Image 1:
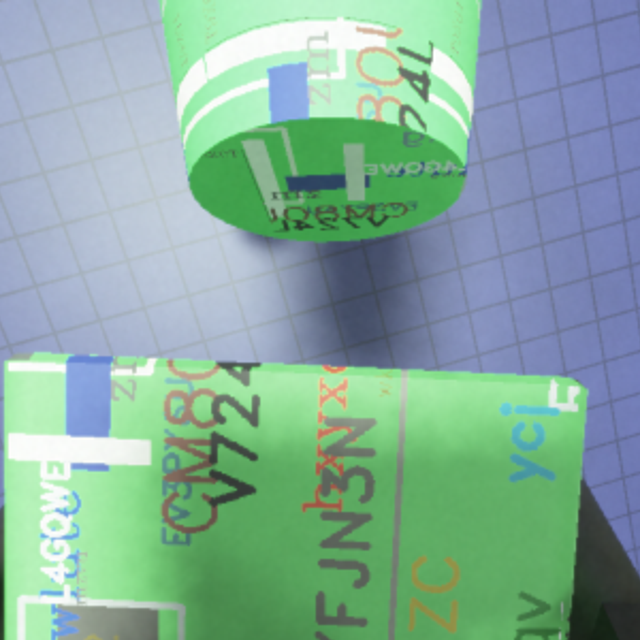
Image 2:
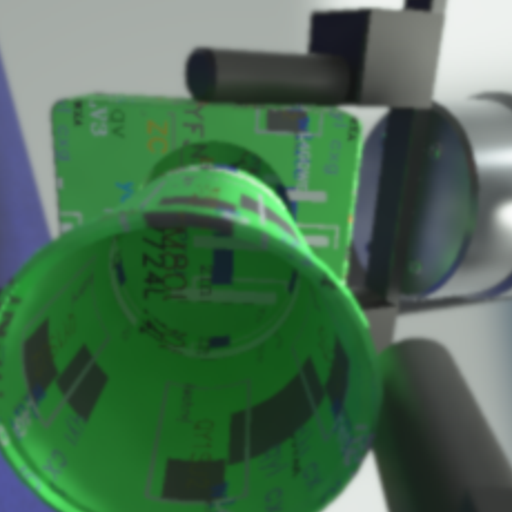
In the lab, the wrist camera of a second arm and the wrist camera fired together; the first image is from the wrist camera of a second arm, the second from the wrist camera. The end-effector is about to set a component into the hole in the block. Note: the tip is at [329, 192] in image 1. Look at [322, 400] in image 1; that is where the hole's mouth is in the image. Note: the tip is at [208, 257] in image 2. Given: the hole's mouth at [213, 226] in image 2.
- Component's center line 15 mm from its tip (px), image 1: [325, 82]
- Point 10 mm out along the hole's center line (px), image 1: [325, 330]
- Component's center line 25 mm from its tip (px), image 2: [199, 304]
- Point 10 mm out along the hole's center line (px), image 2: [211, 235]
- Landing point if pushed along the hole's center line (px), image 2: [213, 227]
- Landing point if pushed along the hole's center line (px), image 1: [320, 400]
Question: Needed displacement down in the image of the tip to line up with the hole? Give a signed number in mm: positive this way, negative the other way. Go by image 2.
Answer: -0.2
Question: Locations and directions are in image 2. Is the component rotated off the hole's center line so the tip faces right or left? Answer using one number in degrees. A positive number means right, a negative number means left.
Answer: 1
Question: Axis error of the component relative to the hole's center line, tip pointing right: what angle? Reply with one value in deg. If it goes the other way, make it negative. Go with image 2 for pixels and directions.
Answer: 1
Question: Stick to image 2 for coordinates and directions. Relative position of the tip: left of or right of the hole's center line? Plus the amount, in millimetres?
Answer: 0.0 mm
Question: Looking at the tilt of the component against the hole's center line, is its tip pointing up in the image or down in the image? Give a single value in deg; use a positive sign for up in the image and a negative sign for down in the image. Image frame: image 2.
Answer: 5
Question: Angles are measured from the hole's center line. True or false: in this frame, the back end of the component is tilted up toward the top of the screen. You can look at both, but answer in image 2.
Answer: False
